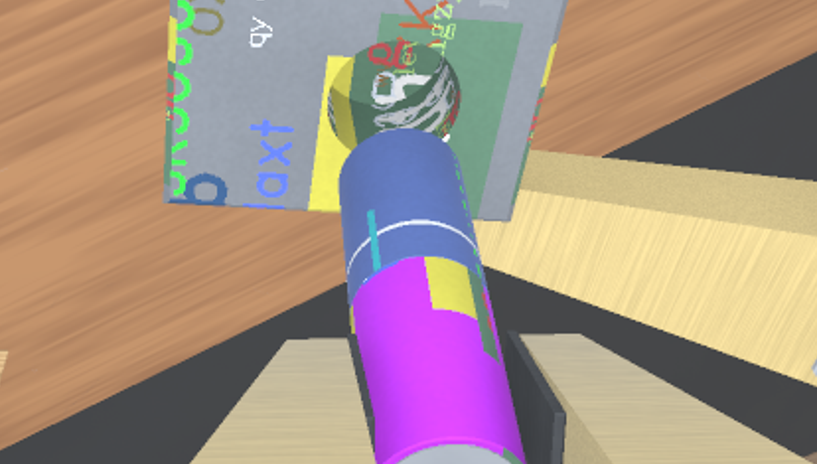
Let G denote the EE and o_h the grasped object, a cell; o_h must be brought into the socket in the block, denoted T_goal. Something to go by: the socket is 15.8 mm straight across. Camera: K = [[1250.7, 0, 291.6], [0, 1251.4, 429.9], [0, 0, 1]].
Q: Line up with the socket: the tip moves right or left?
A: Right
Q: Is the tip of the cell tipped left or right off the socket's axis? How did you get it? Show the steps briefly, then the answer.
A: Tip at [399, 180]
30 mm back along its center line: [425, 349]
If it were straight, that would be at [435, 345]
The difference has a component of 10.2 px left
At about 10.21 px/mm, that's 10.2 / 10.21 = 1.0 mm
Its tail end leans asin(1.0 / 30) = 2° that way, so its tip points right
Final answer: Right
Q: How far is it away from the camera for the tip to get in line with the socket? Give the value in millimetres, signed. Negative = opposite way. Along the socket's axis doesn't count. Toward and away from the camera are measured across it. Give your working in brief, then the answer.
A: Tip at [399, 180], socket at [393, 103]
Gap along the axis ≈ 7.8 mm
Pushed straight in, it lands at [392, 145]
Its miss has a component of 40.6 px away from the camera
Scale that way ≈ 7.4 px/mm
Offset = 40.6 / 7.4 = 5.5 mm
Final answer: -5.5
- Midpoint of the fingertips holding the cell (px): [430, 370]
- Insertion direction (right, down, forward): [-0.05, -0.69, 0.73]
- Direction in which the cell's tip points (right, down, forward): [-0.02, -0.70, 0.72]
